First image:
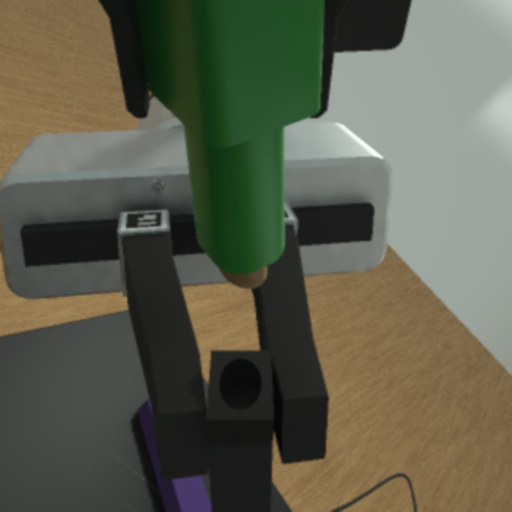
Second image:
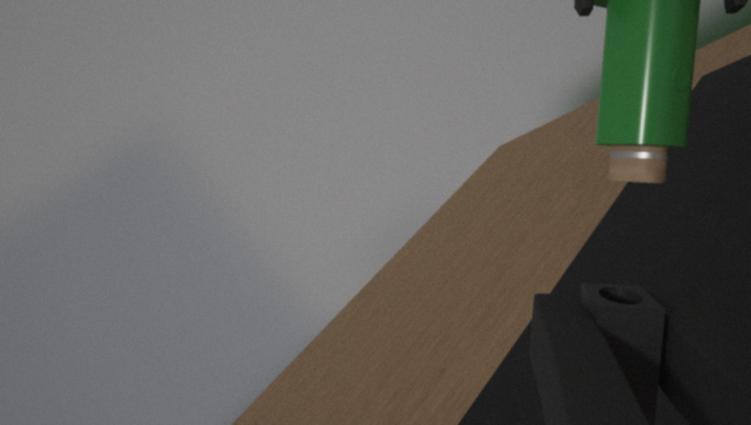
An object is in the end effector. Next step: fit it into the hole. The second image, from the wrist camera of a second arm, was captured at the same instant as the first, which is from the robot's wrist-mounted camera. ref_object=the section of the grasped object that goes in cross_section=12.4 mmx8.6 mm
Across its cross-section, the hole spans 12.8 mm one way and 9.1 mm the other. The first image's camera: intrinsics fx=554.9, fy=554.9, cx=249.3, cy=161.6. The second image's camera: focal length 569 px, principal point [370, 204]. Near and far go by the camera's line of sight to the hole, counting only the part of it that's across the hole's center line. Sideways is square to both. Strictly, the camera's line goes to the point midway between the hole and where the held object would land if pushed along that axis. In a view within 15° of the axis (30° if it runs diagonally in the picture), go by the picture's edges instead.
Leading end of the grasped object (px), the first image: [241, 267]
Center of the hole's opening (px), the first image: [240, 382]
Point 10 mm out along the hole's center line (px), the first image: [240, 350]
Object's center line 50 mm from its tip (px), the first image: [226, 26]
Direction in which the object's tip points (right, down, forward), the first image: [0.04, 0.81, 0.58]
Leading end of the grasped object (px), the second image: [635, 181]
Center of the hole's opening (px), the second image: [620, 295]
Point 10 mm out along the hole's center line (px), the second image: [623, 252]
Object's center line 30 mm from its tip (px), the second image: [648, 36]
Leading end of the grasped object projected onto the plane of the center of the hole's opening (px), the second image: [625, 303]
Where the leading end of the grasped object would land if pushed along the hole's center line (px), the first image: [242, 359]
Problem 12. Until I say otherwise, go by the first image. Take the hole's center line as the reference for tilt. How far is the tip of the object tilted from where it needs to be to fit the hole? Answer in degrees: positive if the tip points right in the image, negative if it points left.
+2°
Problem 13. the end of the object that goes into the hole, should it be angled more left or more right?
left
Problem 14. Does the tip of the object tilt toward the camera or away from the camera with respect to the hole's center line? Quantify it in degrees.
Away, 5 deg
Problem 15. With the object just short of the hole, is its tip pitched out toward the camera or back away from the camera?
Back away from the camera
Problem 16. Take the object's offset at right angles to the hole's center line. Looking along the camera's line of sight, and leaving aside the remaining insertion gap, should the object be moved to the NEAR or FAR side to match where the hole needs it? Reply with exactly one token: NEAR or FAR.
NEAR
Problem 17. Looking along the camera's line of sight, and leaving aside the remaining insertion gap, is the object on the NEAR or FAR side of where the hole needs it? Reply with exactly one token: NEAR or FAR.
FAR
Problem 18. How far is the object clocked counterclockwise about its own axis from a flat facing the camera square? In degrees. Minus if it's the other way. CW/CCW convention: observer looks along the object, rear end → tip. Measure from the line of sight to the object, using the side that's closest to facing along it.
+29
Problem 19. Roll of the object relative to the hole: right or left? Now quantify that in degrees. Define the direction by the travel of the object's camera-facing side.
Right, 32 deg
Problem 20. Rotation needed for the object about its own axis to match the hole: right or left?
Left
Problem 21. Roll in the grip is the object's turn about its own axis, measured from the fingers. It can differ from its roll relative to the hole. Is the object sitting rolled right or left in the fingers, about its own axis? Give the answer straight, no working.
Right
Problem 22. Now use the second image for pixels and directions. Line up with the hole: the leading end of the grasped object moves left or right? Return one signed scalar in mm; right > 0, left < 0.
-1
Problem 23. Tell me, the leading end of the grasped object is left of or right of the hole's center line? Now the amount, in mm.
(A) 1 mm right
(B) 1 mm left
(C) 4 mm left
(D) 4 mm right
A
